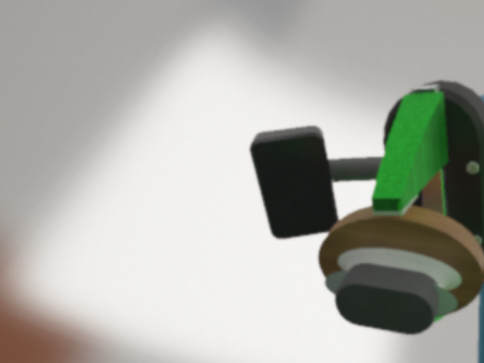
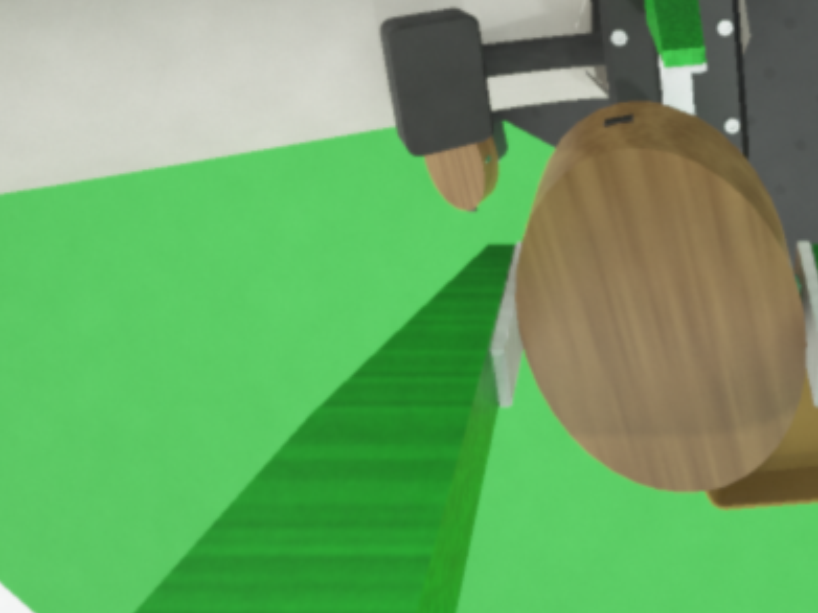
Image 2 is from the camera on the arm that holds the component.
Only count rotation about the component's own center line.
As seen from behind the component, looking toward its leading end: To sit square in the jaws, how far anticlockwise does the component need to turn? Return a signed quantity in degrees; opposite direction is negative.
-12
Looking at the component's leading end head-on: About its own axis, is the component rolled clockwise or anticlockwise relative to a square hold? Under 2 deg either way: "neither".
Clockwise
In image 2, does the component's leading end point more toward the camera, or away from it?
Away
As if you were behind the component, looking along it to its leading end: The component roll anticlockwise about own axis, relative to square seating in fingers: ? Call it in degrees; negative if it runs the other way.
12
